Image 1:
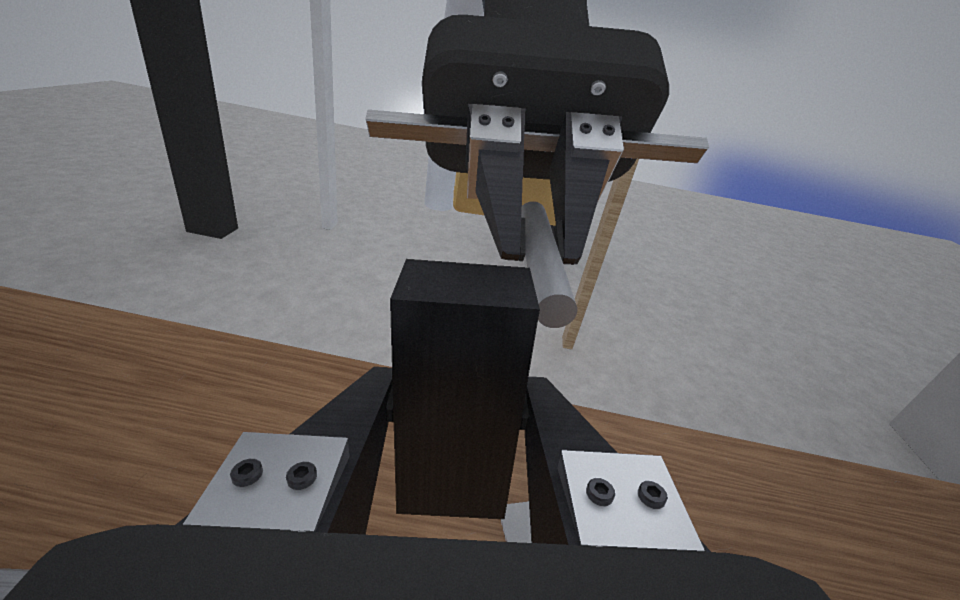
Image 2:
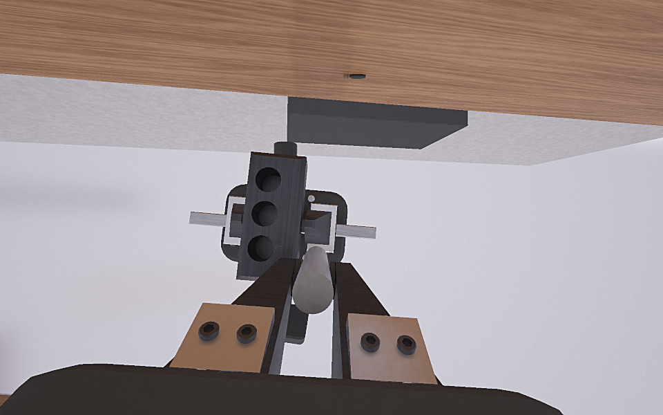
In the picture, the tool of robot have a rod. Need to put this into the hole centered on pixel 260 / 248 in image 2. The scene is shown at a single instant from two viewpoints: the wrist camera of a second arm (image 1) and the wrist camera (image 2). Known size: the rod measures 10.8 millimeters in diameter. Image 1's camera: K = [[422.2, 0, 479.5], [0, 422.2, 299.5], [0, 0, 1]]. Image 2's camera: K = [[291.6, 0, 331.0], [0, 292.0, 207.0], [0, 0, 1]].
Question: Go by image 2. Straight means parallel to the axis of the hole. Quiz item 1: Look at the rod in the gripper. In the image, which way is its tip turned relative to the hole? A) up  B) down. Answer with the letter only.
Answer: A
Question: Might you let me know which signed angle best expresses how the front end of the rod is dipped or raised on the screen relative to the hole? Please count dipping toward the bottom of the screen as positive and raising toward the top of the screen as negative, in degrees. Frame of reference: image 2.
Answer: -5°
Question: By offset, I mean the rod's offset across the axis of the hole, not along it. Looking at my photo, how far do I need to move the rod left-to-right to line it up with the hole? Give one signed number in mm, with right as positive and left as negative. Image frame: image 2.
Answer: -27 mm
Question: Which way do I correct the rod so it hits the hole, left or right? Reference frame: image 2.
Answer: left
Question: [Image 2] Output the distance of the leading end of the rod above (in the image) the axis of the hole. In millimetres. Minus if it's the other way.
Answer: -4
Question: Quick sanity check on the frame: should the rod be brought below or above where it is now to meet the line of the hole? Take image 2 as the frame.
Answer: Above
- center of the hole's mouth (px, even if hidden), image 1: (450, 316)
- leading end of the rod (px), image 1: (556, 311)
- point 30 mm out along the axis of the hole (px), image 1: (456, 267)
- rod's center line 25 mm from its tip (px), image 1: (544, 265)
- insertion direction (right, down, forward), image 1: [0.00, 0.48, -0.88]
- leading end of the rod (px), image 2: (316, 257)
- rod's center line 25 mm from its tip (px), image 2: (315, 266)
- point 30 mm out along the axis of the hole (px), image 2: (246, 250)
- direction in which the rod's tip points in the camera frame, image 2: [-0.04, 0.03, 1.00]
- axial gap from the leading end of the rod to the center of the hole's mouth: 3 mm
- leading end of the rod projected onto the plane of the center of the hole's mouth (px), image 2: (316, 257)
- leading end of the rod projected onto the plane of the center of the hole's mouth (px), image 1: (558, 316)
